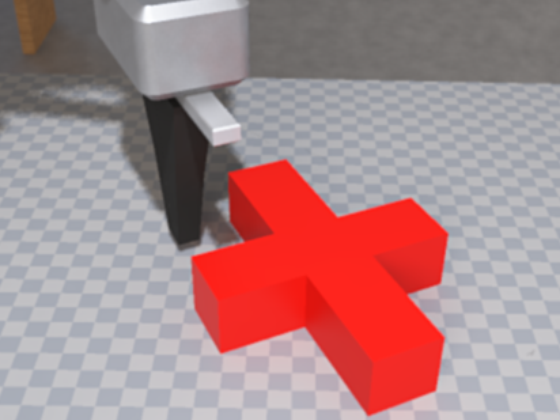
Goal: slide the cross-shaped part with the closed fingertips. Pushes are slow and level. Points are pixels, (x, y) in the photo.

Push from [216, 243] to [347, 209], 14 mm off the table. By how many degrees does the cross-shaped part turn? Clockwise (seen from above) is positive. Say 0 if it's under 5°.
40
